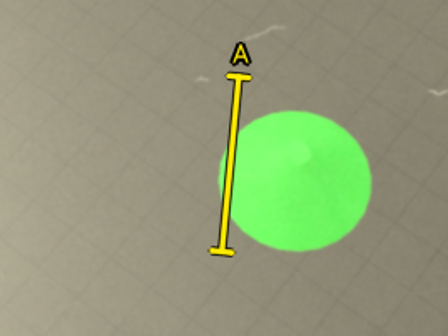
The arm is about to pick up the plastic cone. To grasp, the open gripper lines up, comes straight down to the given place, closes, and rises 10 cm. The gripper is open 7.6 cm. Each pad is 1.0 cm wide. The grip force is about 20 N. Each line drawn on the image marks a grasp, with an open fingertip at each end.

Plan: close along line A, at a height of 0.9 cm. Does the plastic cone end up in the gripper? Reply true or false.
false
